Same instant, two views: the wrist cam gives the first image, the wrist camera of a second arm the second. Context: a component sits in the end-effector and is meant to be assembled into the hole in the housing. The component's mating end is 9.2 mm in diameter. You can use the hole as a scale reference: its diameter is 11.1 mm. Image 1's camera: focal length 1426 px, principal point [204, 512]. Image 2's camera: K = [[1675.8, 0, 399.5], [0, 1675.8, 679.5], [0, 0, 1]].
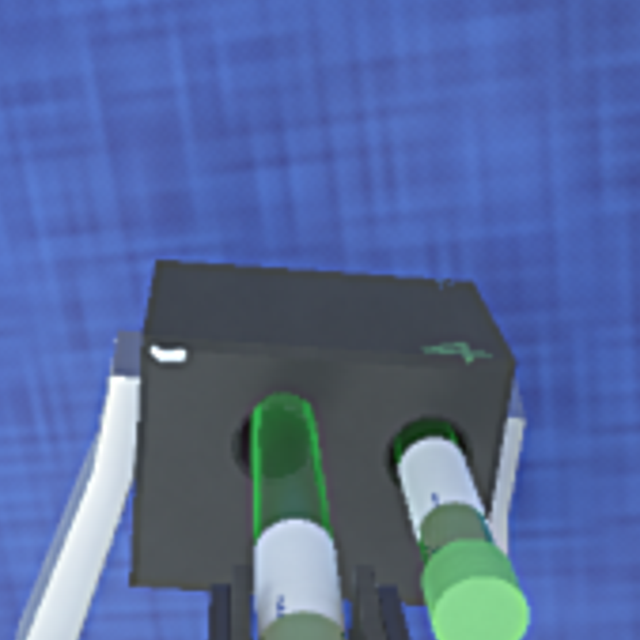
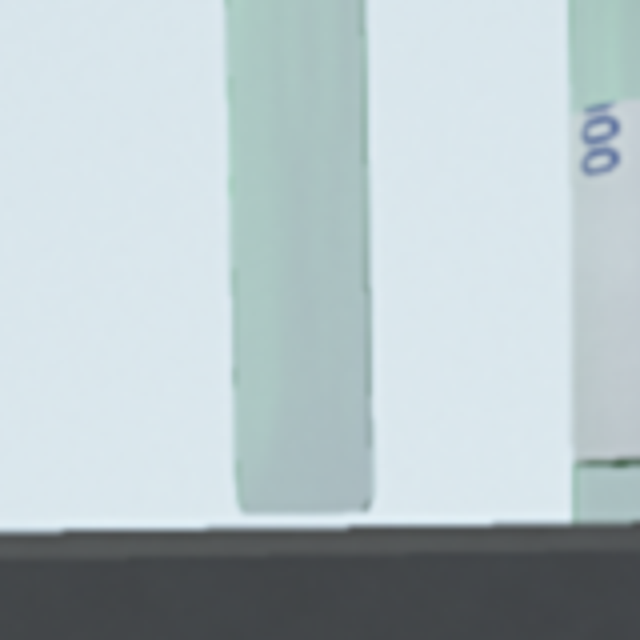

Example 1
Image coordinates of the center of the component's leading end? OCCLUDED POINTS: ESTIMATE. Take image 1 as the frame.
[282, 420]

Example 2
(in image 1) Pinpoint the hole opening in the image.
[275, 446]

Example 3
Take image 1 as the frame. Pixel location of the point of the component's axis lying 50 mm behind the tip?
[297, 583]

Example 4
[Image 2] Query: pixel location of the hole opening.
[293, 535]

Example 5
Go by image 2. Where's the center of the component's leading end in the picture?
[305, 513]

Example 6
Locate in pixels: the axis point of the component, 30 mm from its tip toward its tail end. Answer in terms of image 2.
[296, 52]

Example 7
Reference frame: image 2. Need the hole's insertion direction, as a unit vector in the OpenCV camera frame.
[0.01, 1.00, 0.07]

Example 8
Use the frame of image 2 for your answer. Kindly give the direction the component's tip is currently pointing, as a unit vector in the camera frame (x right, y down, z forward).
[0.01, 1.00, 0.07]

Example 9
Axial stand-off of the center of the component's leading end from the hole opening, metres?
0.0015 m

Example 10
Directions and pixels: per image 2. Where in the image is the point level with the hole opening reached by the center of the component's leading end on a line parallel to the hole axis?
[305, 537]

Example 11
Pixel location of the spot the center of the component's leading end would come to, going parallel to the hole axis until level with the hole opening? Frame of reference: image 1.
[282, 416]

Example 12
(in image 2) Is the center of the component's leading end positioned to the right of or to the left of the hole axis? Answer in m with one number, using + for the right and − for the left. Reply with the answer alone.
0.0008

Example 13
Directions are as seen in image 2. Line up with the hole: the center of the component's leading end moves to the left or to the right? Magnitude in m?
left, 0.0008 m

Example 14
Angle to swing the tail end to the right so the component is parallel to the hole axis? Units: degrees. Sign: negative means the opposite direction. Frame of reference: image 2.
0

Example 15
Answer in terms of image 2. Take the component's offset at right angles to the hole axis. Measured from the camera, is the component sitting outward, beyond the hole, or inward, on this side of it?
Outward

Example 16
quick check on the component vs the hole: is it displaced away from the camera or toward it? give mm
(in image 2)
away from the camera, 4.7 mm
